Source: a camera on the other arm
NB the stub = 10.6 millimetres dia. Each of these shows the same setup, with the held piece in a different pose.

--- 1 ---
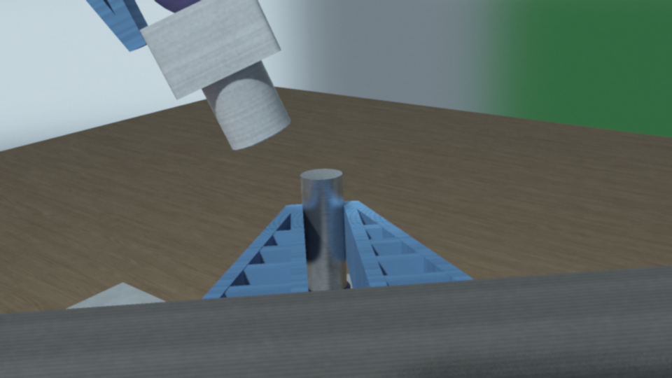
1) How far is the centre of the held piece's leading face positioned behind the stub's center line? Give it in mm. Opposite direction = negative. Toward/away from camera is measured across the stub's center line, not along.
0

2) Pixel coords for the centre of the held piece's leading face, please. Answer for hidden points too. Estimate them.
(262, 135)

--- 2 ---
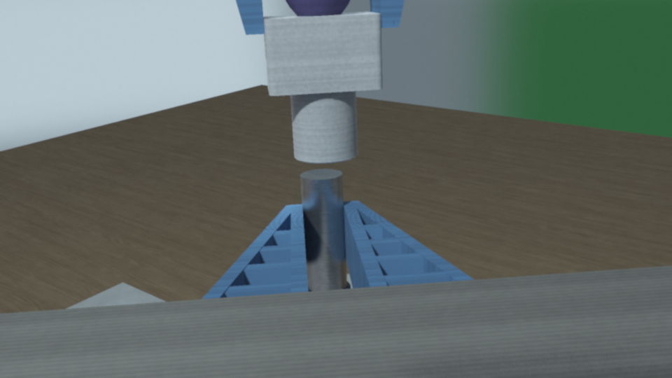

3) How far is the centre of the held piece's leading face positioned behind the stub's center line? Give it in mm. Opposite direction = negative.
0

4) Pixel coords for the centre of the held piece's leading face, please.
(326, 155)

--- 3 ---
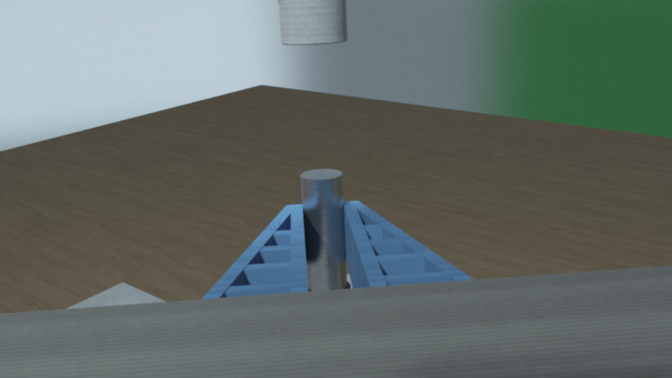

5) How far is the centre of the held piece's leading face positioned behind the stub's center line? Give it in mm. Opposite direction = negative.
0

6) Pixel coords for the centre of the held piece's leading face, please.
(314, 42)

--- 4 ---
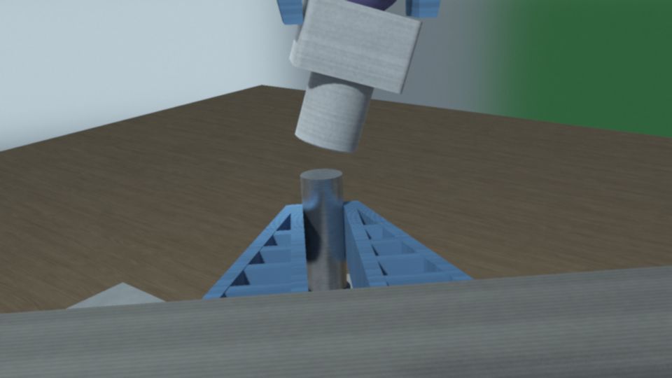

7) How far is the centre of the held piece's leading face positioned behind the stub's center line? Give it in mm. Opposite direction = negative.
1

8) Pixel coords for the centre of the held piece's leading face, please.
(325, 142)
